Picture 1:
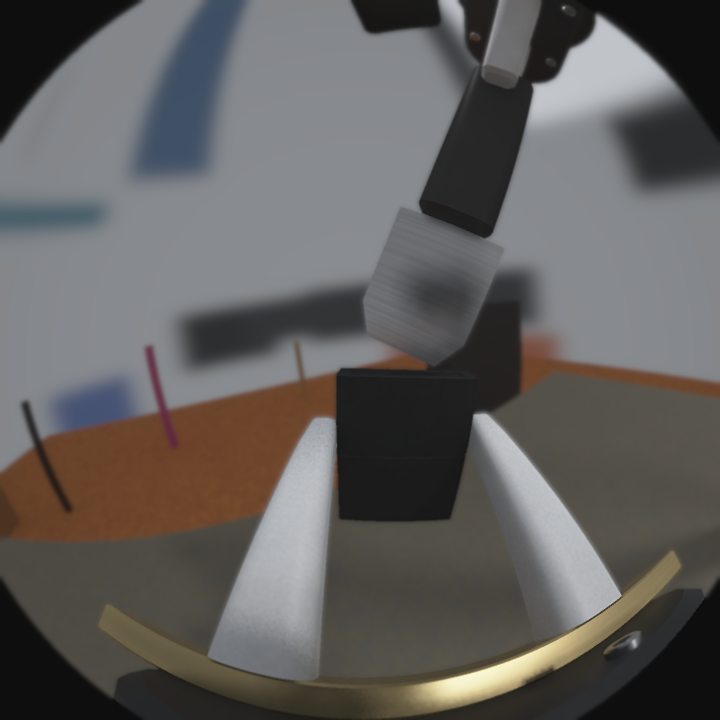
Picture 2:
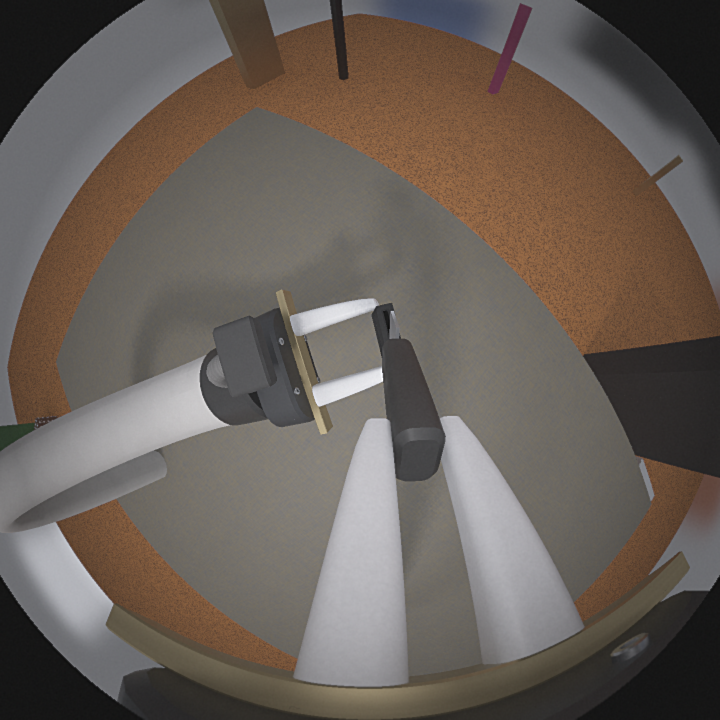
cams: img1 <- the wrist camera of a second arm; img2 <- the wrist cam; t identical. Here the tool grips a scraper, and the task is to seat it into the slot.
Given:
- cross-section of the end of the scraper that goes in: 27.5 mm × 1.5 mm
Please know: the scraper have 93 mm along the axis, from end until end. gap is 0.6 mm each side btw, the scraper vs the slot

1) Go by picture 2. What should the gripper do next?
Swing the scraper's tail end 2 deg right and 22 deg up in the image, pivoting on its leading end. Turn it 13 deg counterclockwise, as seen from its tail end. Move the scraper 1.3 mm right and 1.9 mm down in the image. Then push it straight in.
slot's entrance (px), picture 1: (407, 373)
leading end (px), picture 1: (400, 350)
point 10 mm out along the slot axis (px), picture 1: (409, 334)
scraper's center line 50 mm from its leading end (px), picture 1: (471, 175)
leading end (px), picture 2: (390, 330)
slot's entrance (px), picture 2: (391, 334)
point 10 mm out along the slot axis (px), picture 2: (393, 334)
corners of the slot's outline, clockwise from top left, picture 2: (383, 311), (387, 309), (399, 358), (394, 359)
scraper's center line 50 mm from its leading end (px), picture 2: (400, 375)
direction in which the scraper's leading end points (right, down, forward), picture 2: [0.03, -0.44, 0.90]
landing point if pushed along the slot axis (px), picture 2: (389, 331)
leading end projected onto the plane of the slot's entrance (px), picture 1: (399, 373)
